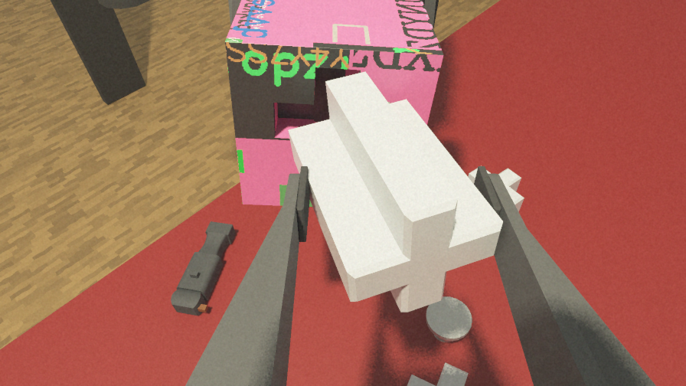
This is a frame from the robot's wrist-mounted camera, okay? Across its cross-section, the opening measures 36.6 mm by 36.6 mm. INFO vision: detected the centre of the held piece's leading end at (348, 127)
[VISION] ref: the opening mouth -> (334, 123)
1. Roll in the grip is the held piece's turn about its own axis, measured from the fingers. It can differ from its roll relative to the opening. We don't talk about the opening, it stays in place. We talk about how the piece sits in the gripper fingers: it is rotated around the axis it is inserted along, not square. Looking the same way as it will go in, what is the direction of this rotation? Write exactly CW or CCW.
CCW
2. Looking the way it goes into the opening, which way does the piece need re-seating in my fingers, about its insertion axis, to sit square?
Clockwise
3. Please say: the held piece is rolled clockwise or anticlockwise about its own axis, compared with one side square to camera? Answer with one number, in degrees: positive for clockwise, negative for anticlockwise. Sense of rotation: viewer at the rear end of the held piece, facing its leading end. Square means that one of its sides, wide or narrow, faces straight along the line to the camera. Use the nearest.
20
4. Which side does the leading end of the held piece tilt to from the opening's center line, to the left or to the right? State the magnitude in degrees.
left, 17 degrees
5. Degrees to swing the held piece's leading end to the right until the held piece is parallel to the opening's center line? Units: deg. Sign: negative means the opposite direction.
17
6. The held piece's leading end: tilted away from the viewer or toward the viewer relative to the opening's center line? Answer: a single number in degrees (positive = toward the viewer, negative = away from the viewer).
2
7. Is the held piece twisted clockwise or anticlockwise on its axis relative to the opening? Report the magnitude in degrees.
anticlockwise, 9 degrees
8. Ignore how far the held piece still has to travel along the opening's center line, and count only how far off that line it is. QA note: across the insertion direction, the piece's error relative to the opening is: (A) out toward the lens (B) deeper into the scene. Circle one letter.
A
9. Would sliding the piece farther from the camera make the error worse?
No
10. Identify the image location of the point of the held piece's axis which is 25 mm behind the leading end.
(380, 183)
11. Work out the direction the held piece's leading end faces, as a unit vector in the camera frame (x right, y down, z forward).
[-0.32, -0.66, 0.68]
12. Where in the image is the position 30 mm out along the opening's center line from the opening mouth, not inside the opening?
(334, 189)
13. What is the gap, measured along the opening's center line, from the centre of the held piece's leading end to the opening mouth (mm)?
7.7 mm
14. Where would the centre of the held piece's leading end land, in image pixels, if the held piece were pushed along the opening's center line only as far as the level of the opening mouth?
(347, 113)
